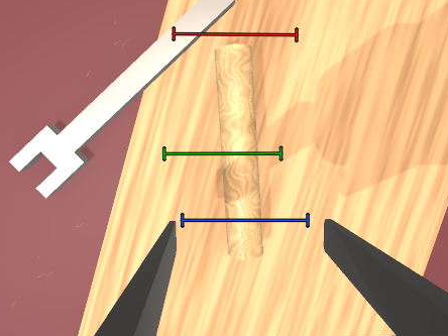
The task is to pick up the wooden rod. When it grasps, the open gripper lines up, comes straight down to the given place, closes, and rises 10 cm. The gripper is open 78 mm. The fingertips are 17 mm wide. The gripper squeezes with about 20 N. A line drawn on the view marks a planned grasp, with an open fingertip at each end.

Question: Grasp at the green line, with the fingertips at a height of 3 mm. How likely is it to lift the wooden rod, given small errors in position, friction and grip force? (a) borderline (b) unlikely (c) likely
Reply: c
